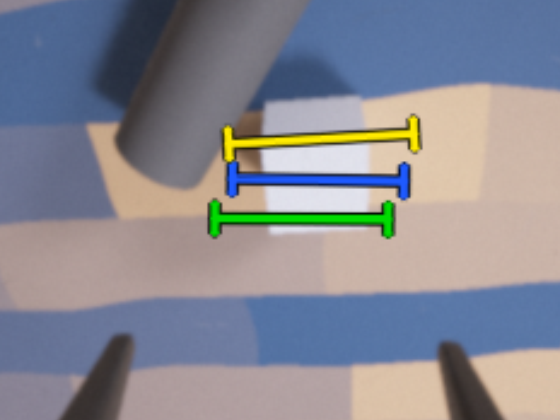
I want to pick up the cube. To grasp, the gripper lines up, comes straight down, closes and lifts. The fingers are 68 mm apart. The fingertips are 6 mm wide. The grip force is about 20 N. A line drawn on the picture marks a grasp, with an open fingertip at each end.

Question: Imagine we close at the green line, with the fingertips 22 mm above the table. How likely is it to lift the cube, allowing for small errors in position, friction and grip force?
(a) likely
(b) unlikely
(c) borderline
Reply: b
